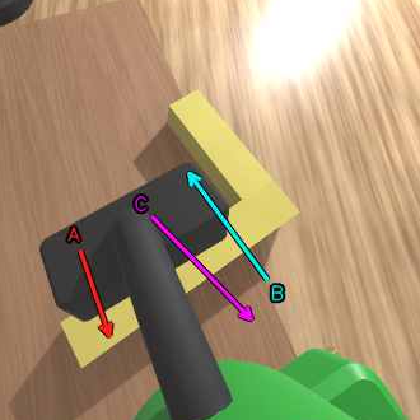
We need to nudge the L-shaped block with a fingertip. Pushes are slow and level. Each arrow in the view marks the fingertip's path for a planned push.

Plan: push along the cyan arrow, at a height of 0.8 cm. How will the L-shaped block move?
It slides, and turns counterclockwise by about 30° (seen from above).
